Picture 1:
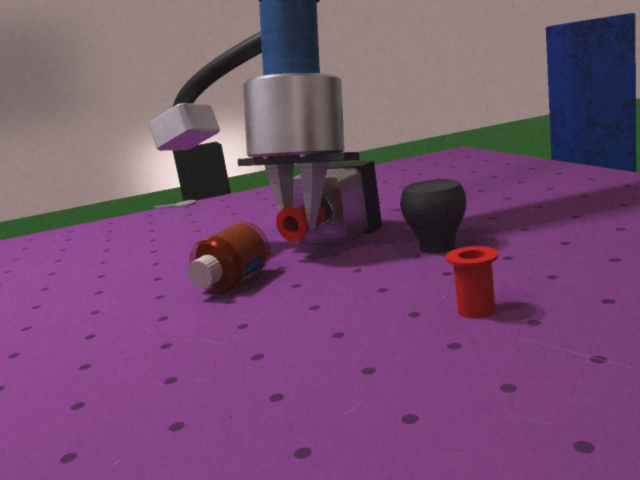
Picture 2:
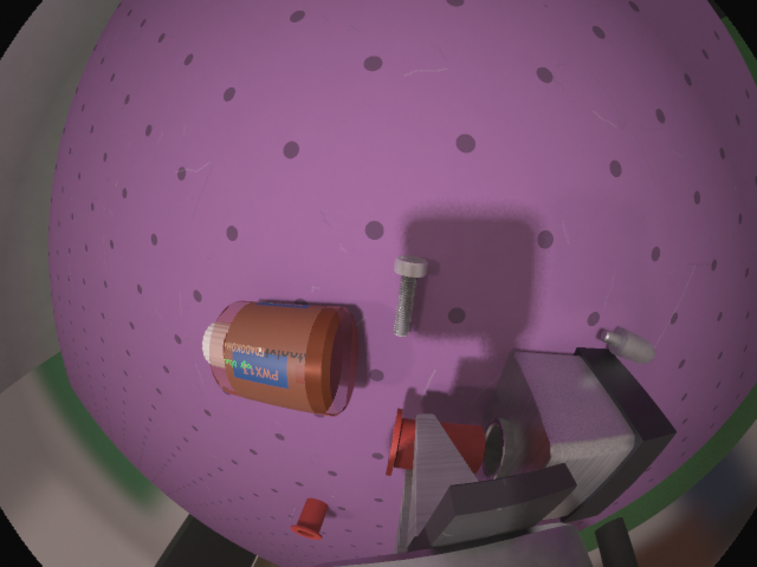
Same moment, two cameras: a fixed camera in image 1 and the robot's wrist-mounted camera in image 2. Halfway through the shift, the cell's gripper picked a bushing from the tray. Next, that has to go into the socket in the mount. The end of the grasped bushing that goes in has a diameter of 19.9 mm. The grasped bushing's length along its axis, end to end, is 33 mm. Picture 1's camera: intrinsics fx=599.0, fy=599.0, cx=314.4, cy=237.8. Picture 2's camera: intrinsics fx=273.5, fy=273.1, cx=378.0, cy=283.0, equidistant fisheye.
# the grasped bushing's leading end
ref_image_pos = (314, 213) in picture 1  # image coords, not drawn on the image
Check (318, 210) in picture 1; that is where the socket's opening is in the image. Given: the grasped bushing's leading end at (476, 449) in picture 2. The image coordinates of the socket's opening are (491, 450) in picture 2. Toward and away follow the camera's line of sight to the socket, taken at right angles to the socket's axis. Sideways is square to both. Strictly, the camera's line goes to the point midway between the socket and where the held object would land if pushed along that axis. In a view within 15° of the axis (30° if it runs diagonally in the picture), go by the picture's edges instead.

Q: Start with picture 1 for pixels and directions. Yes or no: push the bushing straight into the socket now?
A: Yes. It's lined up and straight, so slide it straight in.
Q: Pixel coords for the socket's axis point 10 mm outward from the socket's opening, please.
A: (311, 214)
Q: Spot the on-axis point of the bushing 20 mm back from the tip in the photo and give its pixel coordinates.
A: (300, 220)
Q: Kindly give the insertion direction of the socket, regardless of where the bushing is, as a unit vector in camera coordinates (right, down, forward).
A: [0.54, -0.31, 0.78]
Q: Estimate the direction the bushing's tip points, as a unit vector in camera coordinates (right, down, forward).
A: [0.54, -0.31, 0.78]
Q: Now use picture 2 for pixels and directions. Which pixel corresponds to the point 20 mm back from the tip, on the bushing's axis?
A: (425, 446)
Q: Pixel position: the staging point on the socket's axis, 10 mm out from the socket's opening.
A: (466, 449)
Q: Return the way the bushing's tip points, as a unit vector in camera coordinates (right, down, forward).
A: [0.98, 0.13, -0.13]
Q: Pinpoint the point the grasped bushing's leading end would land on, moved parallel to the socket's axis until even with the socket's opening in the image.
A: (491, 450)
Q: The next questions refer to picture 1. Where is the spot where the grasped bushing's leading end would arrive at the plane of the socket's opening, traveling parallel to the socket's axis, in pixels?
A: (318, 210)
